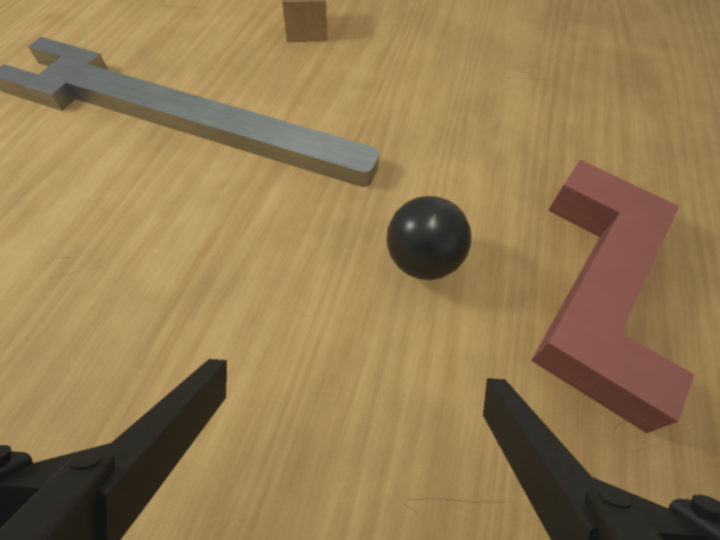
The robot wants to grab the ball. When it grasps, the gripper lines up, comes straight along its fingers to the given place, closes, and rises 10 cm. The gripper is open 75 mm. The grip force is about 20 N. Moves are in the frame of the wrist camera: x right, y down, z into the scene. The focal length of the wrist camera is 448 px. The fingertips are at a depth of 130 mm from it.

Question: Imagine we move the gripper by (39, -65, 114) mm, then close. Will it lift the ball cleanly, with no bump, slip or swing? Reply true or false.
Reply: true

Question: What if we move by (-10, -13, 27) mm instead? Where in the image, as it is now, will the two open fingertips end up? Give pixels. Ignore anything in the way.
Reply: (220, 324) and (433, 339)

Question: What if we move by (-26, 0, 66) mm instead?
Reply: (212, 342) and (383, 354)

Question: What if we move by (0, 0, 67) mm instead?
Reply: (272, 342) and (442, 353)
